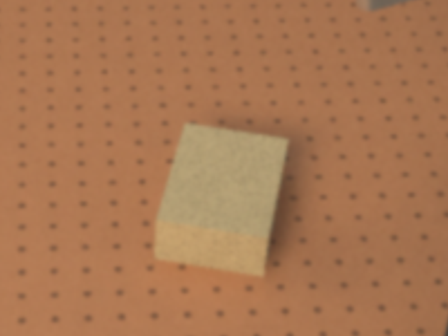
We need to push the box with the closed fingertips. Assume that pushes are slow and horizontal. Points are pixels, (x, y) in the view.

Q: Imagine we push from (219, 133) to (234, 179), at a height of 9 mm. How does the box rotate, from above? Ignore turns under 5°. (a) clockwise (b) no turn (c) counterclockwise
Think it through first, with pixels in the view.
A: In the view, it goes mostly down.
The center of mass is at (222, 197). Projected to the push's height, it's at (222, 203).
The push's line passes right of the center of mass.
Pushing down, right of the center of mass, turns it clockwise.
Answer: a
